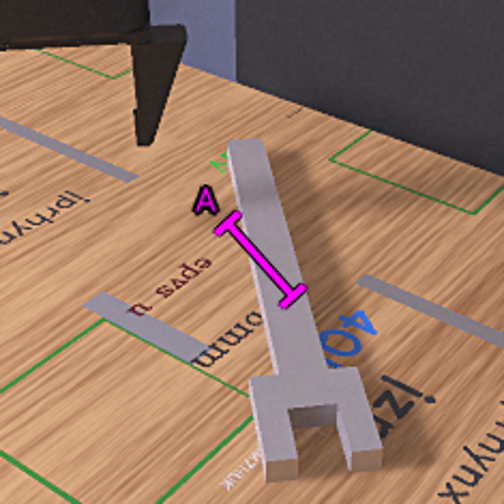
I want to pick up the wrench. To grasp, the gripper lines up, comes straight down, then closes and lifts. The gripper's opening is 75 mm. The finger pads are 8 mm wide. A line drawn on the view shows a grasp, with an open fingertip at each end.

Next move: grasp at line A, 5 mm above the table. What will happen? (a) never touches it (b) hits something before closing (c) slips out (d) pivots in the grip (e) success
b
